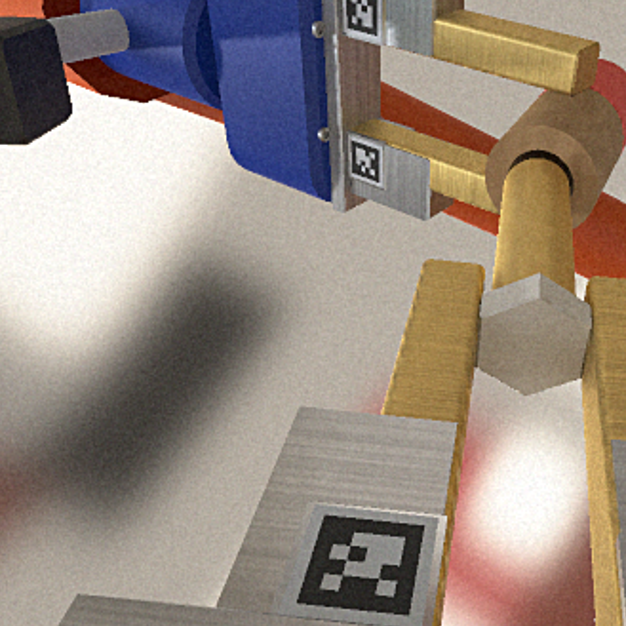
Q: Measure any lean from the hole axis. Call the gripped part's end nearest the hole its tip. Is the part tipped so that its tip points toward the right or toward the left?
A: Its tip points toward the left.
